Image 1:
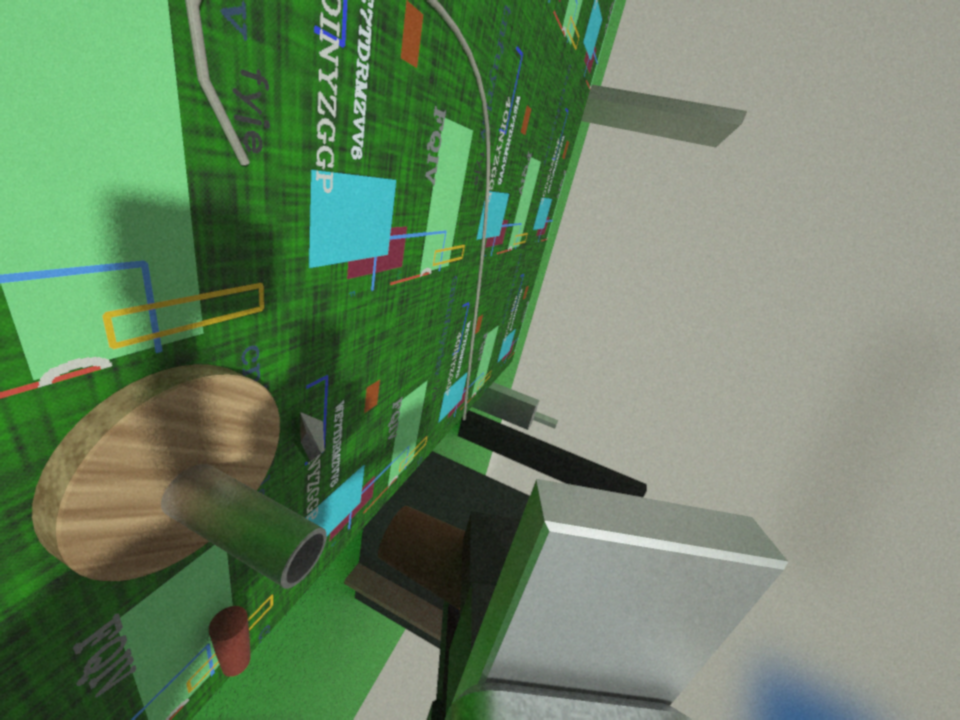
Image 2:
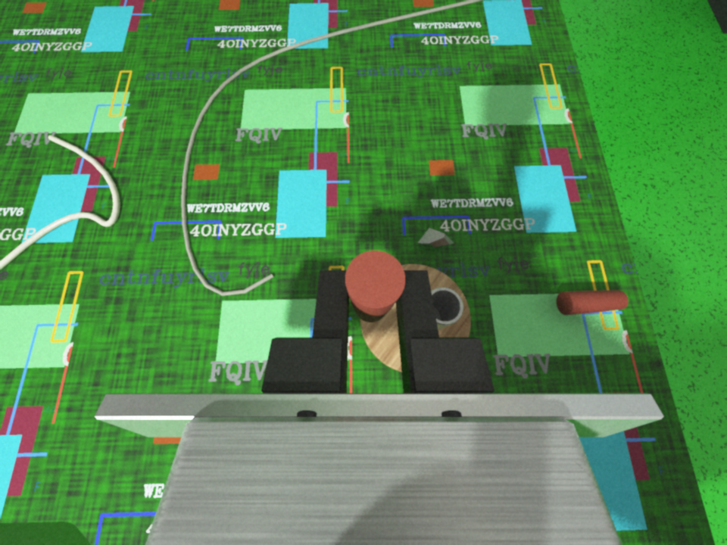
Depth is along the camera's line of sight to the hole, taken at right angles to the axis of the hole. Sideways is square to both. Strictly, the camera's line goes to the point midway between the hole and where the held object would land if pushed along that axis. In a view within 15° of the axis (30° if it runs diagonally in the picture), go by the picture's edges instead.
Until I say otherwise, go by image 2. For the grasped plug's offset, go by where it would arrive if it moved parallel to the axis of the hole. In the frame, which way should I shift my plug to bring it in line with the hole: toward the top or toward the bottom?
top
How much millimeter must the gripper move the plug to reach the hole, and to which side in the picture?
42.3 mm to the right
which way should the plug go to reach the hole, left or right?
right
